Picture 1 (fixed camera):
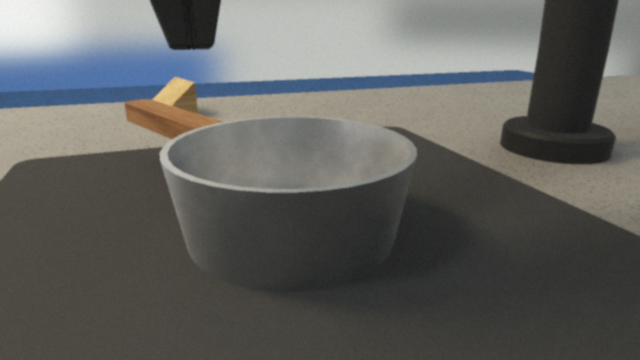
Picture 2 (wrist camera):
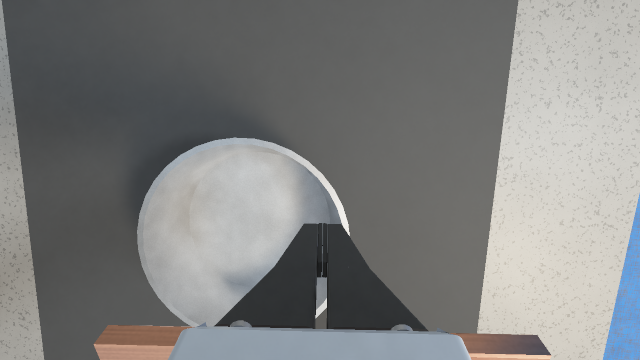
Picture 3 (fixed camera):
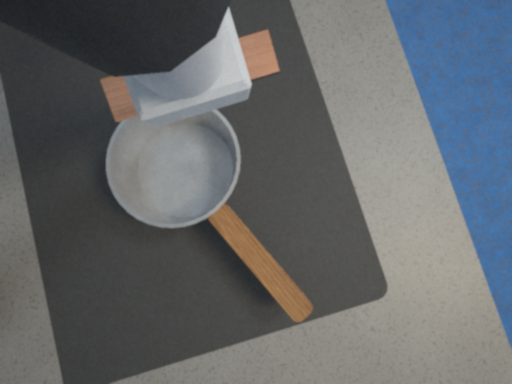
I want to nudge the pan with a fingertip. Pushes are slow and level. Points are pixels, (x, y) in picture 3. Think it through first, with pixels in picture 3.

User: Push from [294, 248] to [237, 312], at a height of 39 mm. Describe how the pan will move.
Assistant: Center of mass: [187, 173]
Looking along the push, its line passes 131 mm left of the center of mass.
Pushing on the left turns it clockwise.
Answer: It slides, and turns clockwise by about 25° (seen from above).
